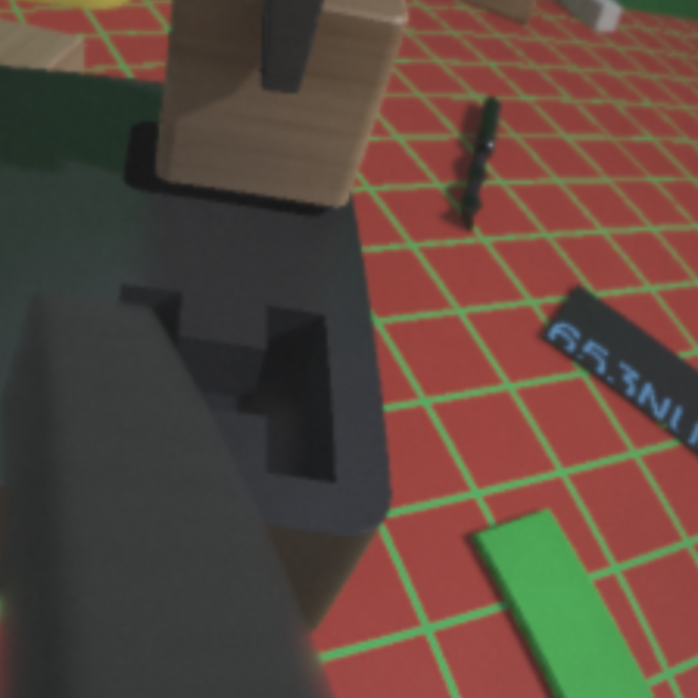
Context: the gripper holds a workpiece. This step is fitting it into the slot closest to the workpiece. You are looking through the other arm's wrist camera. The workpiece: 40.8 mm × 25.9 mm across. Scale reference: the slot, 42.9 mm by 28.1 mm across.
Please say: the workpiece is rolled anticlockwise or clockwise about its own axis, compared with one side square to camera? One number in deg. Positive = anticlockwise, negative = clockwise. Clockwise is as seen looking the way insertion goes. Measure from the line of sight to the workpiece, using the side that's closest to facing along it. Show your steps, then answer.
Across its lower end, its midline runs from (161, 140) to (341, 167)
Square to the camera, that would run from (163, 131) to (340, 176)
So it's rolled about 8° anticlockwise
So: 8
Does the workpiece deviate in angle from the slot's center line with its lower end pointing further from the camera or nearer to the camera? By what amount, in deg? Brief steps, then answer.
Lower end at (252, 153)
10 mm back along its center line: (260, 118)
If it were straight, that would be at (260, 113)
The difference has a component of 4.3 px nearer to the camera
At about 2.33 px/mm, that's 4.3 / 2.33 = 1.8 mm
Its back end leans asin(1.8 / 10) = 10° that way, so its lower end points further from the camera
So: Further, 10°
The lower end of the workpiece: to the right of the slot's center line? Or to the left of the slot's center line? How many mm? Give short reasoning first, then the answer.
Lower end at (252, 153), slot at (225, 165)
Gap along the axis ≈ 3.6 mm
Pushed straight in, it lands at (249, 166)
Its miss has a component of 23.9 px to the right
Scale that way ≈ 4.64 px/mm
Offset = 23.9 / 4.64 = 5.2 mm
So: Right, 5.2 mm
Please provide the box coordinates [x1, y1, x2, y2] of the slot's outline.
[121, 119, 328, 219]
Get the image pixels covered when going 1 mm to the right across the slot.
4.7
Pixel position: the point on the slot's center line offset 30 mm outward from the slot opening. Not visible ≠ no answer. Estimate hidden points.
(246, 41)
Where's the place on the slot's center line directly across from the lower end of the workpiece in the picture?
(228, 151)
